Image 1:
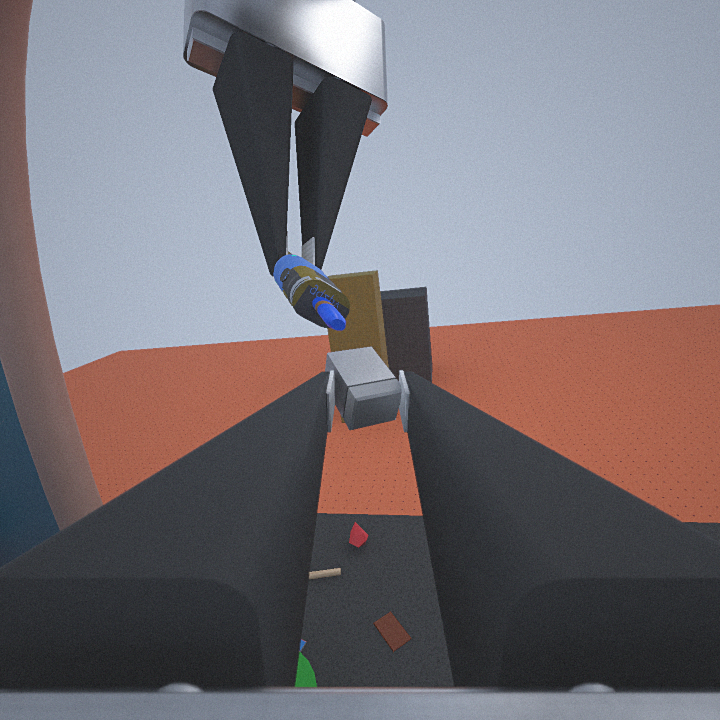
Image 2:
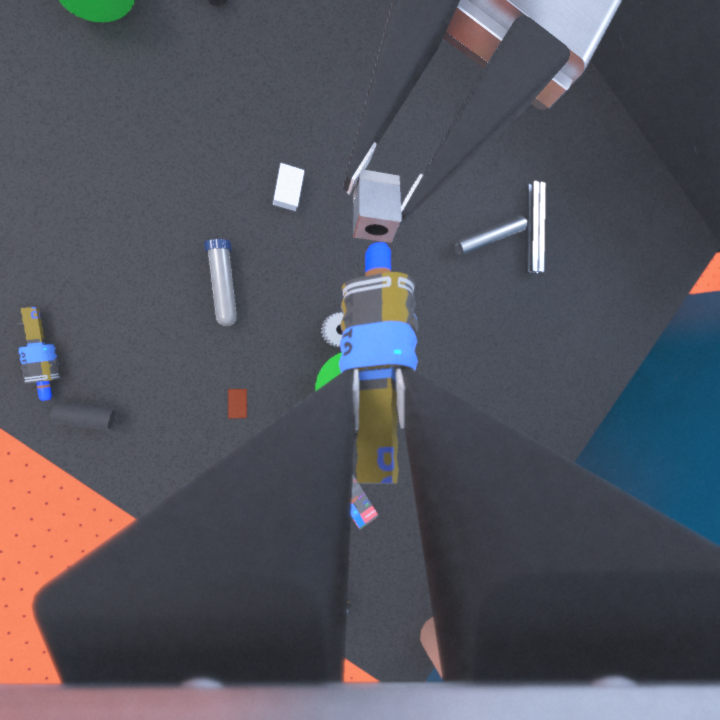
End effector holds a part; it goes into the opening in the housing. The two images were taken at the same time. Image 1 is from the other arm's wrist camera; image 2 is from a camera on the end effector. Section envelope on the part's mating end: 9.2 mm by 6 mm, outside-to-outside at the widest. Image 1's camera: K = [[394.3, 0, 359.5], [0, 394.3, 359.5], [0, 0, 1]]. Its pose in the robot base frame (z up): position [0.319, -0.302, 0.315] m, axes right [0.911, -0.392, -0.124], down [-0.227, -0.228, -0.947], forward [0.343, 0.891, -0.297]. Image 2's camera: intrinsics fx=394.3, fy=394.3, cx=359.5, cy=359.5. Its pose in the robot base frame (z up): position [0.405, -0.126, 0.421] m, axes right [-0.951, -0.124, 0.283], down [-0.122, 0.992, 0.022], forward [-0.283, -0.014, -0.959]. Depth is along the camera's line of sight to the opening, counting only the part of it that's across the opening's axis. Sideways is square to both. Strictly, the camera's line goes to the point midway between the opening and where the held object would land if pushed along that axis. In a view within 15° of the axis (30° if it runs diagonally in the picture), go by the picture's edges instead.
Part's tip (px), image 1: (338, 324)
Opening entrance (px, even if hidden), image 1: (346, 364)
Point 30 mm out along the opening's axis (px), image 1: (317, 320)
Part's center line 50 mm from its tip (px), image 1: (297, 273)
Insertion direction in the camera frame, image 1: [0.41, 0.58, -0.71]
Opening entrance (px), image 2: (376, 229)
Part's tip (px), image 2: (378, 246)
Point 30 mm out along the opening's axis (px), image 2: (377, 295)
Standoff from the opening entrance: 13.9 mm
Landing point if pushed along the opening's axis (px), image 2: (377, 215)
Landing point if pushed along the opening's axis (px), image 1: (353, 346)

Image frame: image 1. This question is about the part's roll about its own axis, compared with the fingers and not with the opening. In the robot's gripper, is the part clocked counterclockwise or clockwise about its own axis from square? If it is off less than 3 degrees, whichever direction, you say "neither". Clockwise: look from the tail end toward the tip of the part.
Counterclockwise

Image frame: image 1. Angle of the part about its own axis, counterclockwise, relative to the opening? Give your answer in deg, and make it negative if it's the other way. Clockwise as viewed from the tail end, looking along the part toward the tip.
33

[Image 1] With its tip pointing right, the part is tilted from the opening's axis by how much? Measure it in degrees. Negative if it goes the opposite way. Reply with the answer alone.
2

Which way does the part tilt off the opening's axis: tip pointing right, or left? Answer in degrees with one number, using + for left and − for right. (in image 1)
-2

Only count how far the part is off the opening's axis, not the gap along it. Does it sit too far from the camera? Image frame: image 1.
No.

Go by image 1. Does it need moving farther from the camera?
Yes.

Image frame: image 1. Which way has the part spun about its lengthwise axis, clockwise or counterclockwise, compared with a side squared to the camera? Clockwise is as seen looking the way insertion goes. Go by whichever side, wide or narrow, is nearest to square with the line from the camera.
Clockwise

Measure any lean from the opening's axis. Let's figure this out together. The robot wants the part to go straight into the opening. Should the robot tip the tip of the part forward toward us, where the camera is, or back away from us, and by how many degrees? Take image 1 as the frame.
Back away from us, 3 degrees.

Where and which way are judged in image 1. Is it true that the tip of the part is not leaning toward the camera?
No

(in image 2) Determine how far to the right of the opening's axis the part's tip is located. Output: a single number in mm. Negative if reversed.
0.4
